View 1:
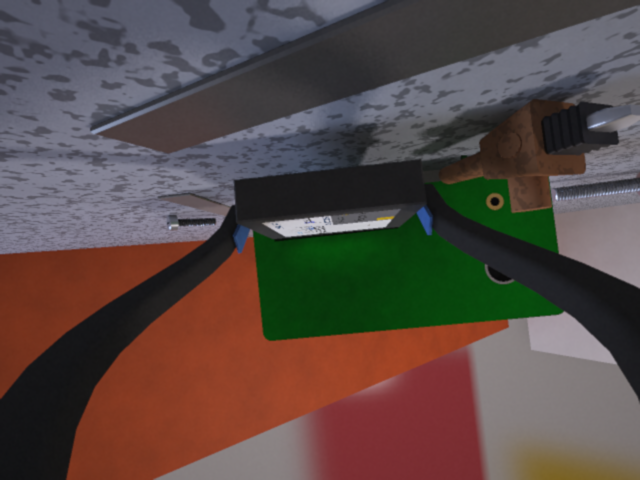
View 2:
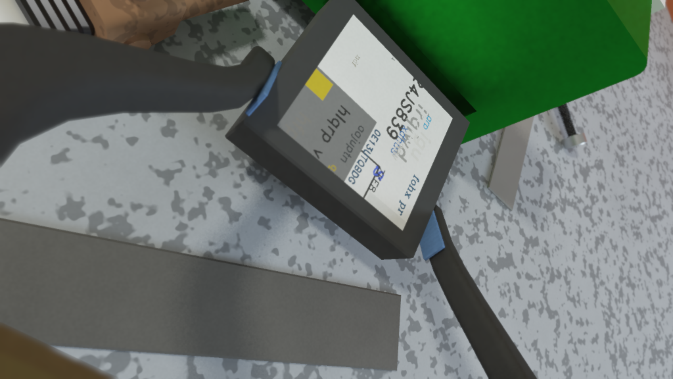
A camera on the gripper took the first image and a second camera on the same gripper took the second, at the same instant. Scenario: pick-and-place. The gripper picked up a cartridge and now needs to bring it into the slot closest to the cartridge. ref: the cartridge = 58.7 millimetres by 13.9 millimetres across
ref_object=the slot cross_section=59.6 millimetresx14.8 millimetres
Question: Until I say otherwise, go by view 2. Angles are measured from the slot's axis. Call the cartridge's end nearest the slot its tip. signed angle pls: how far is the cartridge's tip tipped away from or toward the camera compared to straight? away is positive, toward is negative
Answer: -4°
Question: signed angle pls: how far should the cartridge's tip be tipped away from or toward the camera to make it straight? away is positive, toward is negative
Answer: +4°
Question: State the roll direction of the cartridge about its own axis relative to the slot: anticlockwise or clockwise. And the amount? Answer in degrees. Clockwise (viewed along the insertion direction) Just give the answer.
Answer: 1° clockwise
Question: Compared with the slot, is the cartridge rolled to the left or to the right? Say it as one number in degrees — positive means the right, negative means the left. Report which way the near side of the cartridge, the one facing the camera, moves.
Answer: 1
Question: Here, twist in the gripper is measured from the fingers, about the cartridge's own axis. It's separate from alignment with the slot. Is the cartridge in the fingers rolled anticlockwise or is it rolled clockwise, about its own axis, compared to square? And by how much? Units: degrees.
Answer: 0°
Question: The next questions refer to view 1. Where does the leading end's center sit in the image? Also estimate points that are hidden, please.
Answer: (333, 218)
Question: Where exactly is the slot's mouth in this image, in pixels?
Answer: (334, 219)
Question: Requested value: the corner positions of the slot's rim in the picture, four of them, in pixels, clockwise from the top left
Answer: (271, 211), (395, 197), (398, 228), (274, 241)
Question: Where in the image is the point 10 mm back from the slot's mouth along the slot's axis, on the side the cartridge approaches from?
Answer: (333, 217)
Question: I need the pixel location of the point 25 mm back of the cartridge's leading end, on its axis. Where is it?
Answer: (331, 208)
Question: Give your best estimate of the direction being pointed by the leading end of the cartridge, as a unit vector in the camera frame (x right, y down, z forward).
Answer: [0.08, 0.09, 0.99]
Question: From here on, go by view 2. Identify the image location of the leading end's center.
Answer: (397, 67)
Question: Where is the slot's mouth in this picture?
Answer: (402, 59)
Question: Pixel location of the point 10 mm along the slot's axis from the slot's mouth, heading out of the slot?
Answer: (391, 78)
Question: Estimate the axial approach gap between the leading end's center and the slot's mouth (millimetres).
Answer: 4.4
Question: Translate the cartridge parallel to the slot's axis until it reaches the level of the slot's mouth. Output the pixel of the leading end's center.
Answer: (401, 59)
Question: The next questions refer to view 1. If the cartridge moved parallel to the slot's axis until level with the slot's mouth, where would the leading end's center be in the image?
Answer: (334, 219)
